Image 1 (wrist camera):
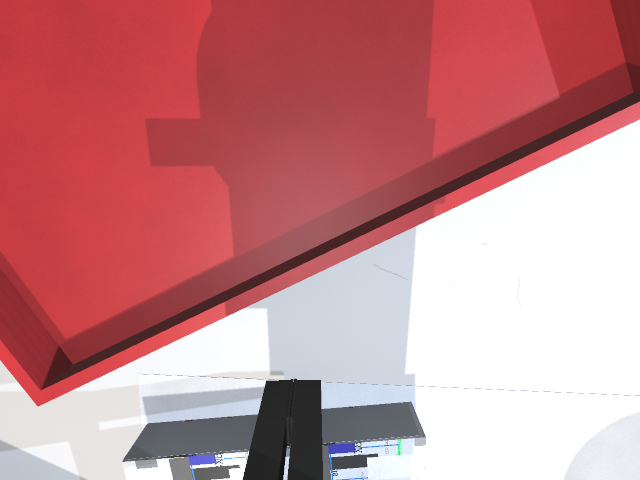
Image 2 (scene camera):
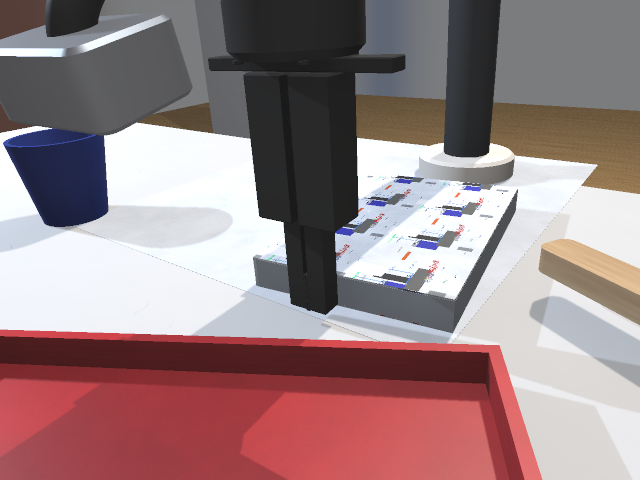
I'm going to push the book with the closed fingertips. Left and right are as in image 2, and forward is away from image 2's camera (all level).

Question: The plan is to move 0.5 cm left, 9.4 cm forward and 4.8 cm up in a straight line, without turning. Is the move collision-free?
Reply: No.
